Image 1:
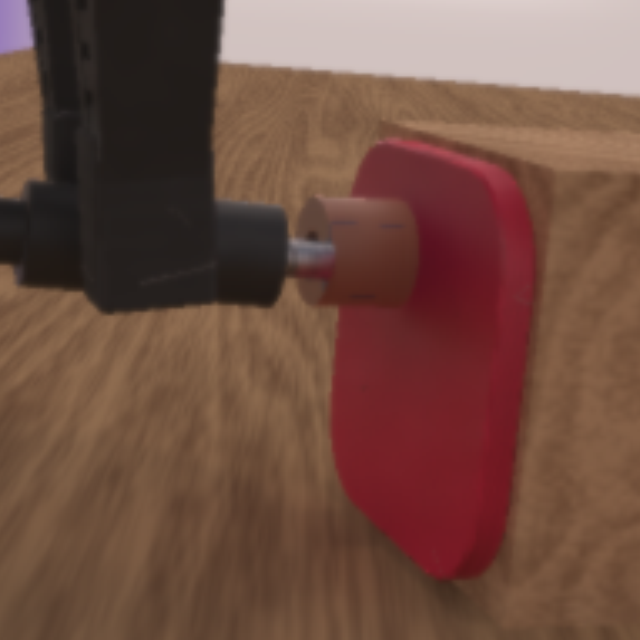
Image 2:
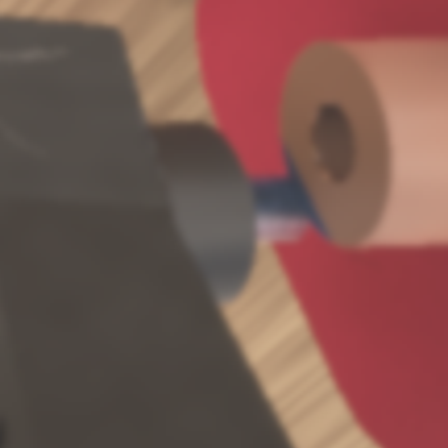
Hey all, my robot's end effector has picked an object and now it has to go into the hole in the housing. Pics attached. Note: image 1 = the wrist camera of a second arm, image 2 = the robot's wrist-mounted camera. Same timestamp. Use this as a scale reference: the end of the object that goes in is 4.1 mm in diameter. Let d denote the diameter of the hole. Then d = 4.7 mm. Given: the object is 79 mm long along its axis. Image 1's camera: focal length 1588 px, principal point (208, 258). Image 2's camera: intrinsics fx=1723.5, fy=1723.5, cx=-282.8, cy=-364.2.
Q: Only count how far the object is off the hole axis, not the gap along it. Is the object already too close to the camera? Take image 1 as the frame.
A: Yes
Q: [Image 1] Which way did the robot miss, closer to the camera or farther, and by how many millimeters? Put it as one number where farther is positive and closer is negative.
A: -6.4 mm
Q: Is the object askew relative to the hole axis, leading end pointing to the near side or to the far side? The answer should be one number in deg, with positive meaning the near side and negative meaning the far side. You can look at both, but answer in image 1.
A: 2
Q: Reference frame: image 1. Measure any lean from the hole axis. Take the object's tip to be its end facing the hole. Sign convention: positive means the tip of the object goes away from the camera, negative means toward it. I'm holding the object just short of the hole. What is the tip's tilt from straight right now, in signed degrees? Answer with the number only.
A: -2
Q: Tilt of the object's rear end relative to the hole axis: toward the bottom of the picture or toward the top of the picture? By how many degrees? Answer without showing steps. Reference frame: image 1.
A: up, 4 deg
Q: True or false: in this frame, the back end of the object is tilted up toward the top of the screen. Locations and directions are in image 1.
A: True
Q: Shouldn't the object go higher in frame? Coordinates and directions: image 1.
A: Yes
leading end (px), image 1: (329, 262)
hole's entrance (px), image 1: (311, 251)
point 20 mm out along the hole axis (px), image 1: (136, 246)
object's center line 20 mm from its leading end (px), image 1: (146, 244)
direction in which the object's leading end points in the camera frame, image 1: [0.97, 0.09, 0.24]
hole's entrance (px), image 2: (332, 142)
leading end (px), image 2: (291, 206)
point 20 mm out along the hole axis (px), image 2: (29, 148)
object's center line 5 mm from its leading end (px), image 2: (223, 210)
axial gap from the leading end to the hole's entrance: 0.3 mm
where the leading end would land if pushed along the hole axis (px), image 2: (295, 206)
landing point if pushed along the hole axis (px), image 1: (331, 262)
